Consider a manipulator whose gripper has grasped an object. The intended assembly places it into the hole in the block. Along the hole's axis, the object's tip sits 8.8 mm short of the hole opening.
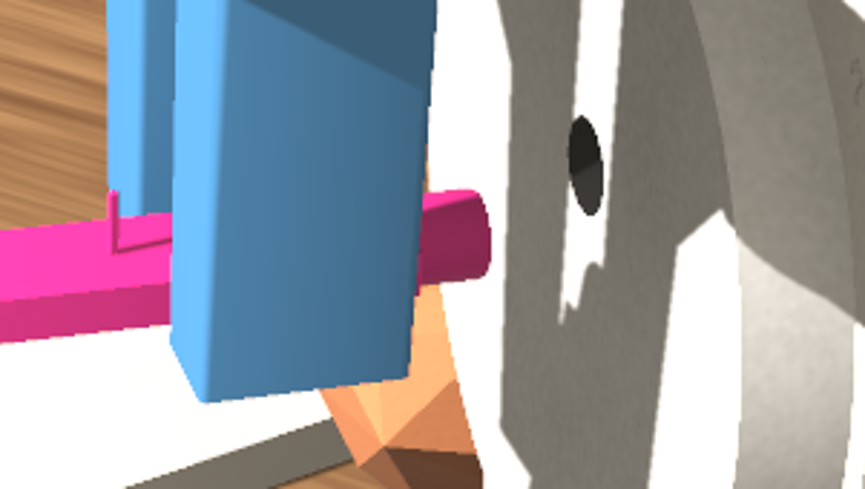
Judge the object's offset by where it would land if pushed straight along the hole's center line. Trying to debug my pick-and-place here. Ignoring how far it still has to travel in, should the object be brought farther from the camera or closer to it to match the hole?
Farther

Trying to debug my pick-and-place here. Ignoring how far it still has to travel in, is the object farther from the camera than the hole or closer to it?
Closer
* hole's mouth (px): (585, 166)
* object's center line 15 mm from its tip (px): (233, 260)
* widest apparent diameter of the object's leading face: 92 px
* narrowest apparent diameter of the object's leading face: 28 px
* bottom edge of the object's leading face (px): (482, 279)
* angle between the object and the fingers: 90°
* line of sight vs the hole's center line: 70°
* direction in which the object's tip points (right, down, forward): [0.95, -0.08, 0.30]
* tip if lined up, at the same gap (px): (450, 180)
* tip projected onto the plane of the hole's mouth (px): (615, 217)
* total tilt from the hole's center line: 0°
